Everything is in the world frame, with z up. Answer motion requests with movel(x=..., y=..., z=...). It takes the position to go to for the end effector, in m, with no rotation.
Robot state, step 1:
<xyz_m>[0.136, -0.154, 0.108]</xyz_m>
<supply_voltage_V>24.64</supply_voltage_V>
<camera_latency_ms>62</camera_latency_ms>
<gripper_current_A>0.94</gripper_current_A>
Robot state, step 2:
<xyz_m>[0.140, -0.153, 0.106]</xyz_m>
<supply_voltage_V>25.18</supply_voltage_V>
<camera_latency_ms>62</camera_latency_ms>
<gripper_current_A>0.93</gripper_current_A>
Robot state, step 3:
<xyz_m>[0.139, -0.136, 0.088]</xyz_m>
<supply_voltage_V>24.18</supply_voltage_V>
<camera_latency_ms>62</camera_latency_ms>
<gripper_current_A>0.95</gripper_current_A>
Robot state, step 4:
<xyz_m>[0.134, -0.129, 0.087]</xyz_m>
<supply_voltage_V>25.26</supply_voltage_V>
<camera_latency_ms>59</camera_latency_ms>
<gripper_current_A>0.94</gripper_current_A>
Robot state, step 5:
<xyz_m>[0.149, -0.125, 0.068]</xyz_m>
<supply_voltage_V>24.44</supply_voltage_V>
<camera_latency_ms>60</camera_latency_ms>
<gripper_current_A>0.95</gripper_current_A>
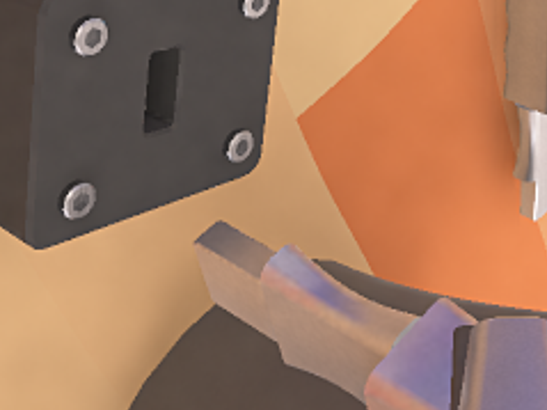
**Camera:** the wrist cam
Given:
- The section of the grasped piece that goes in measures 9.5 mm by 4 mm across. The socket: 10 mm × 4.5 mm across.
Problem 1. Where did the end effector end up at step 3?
[0.139, -0.136, 0.088]
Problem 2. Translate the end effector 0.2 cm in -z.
movel(x=0.149, y=-0.125, z=0.066)
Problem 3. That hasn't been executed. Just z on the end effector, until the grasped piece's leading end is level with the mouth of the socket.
movel(x=0.149, y=-0.125, z=0.051)
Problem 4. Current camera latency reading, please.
60 ms
